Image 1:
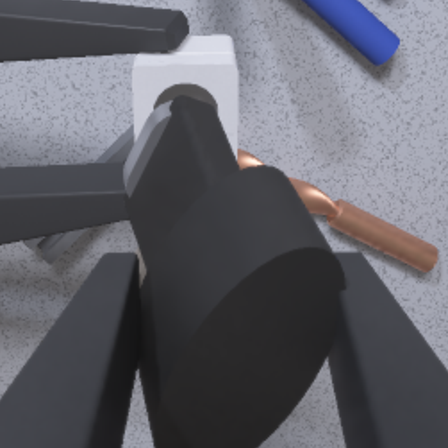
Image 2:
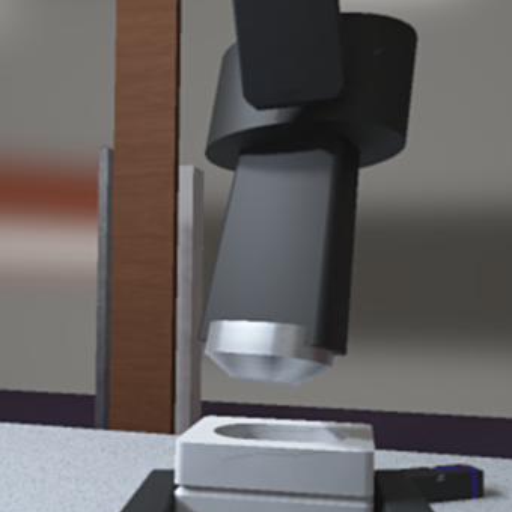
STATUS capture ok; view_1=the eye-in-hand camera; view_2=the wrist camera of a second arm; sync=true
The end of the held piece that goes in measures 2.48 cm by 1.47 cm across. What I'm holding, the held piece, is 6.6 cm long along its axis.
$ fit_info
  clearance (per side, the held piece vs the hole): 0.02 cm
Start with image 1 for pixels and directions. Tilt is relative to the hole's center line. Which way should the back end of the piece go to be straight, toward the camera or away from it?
Toward the camera, by 5°.

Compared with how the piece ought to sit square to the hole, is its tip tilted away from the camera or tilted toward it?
Toward it

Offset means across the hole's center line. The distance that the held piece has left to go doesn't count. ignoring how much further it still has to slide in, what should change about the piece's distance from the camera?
make it farther

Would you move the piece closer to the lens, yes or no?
No

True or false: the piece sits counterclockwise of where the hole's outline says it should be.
False.

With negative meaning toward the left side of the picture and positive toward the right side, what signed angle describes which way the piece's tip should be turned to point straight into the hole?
+13°

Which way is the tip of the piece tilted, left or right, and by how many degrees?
Left, 13 degrees

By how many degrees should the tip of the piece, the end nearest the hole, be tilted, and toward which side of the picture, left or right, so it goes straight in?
13° to the right

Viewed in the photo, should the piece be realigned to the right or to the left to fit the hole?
Right

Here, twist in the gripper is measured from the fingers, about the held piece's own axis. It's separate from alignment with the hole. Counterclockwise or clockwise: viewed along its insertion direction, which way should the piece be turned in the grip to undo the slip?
It should be turned counterclockwise in the grip.

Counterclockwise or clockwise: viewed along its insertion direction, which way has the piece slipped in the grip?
It has slipped clockwise in the grip.

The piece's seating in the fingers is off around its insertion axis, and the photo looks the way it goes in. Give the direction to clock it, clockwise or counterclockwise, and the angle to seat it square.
counterclockwise, 28°
